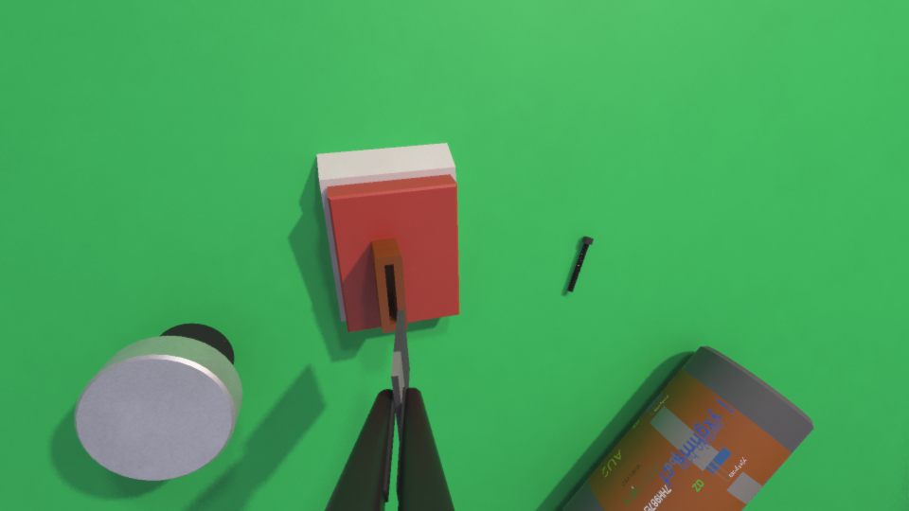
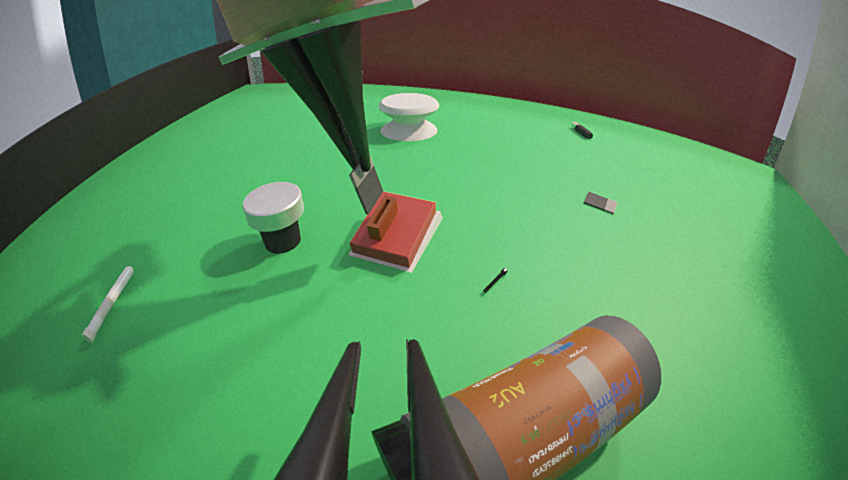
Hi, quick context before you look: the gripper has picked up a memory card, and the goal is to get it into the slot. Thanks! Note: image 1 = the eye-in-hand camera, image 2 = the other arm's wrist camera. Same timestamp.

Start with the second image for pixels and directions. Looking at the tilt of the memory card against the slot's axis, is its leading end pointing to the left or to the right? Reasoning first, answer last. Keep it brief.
Leading end at (375, 202)
20 mm back along its center line: (365, 178)
If it were straight, that would be at (370, 179)
The difference has a component of 4.7 px to the left
At about 1.59 px/mm, that's 4.7 / 1.59 = 3.0 mm
Its back end leans asin(3.0 / 20) = 9° that way, so its leading end points to the right
=> right

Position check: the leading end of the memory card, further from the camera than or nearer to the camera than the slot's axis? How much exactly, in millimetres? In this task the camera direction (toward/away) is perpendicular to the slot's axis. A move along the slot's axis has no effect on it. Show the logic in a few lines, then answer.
The second image: leading end at (375, 202), slot at (381, 211)
The first image: leading end at (403, 339), slot at (391, 295)
Let g be the gap along the axis, d the offset away from the second image's camera, and s the offset to the right in the second image
s ≈ -3.3 mm
In the second image it looks 6.3 mm out along the axis: 0.72 g + 0.7 d + 0.01 s = 6.3
In the first image it looks 15.4 mm out along the axis: 0.54 g - 0.76 d - 0.37 s = 15.4
Solving: g = 15.9 mm, d = -7.3 mm
=> nearer, 7.3 mm

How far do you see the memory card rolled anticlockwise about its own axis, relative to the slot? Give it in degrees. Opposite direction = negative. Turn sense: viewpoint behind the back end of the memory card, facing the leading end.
1

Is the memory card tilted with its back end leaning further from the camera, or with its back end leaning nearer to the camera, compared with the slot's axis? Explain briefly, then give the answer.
If it were straight, the memory card would be seen about 47° from end-on
It's seen about 55° from end-on
Its back end leans 55 - 47 = 8° further from the camera, so its leading end points nearer to the camera
=> further

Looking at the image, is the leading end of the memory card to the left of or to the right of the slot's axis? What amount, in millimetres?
left, 3.3 mm

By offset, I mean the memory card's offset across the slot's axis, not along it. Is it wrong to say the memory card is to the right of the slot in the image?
Yes
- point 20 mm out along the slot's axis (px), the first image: (400, 328)
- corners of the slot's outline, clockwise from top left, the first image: (384, 265), (393, 264), (398, 323), (390, 324)
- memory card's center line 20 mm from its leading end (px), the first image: (401, 380)
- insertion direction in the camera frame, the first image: [-0.25, -0.44, 0.86]
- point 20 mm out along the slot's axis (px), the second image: (377, 190)
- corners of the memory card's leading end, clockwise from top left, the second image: (381, 191), (383, 191), (368, 215), (365, 214)
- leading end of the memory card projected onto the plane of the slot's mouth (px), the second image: (378, 219)
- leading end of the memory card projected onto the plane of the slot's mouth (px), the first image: (397, 313)
